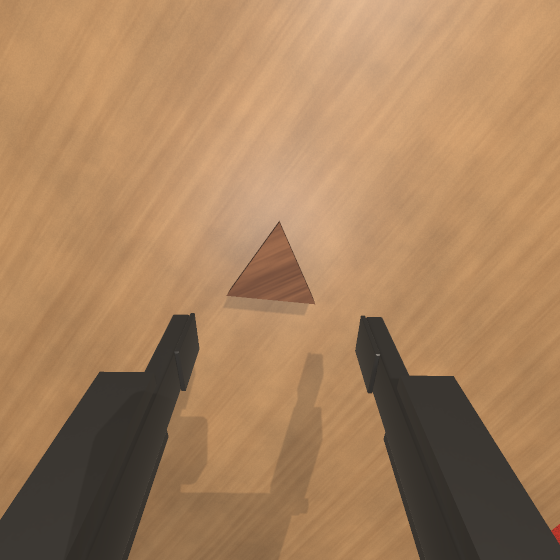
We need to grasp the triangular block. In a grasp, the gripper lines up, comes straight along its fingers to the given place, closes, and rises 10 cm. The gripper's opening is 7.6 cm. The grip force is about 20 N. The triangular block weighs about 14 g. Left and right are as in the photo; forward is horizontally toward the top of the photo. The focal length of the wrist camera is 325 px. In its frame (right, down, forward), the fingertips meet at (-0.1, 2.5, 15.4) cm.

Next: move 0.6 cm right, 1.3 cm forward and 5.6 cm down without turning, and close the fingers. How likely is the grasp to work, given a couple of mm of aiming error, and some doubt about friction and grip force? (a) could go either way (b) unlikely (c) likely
a

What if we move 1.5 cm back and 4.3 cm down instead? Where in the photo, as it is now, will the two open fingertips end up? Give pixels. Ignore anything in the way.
(215, 326) and (340, 328)

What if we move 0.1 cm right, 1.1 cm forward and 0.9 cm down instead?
(202, 303) and (356, 305)

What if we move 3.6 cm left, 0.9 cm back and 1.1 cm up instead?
(112, 358) and (282, 360)

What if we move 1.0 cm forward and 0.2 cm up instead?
(195, 311) and (359, 314)
